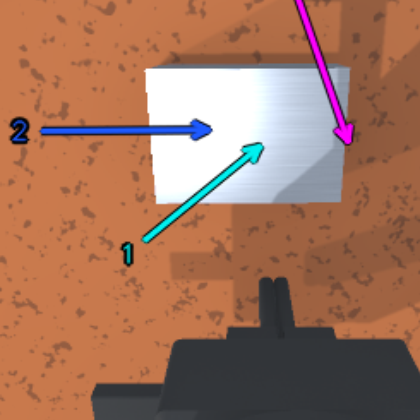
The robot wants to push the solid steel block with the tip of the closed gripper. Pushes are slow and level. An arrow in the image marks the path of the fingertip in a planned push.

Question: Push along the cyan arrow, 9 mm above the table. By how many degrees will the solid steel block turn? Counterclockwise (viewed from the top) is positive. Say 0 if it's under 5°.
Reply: 0
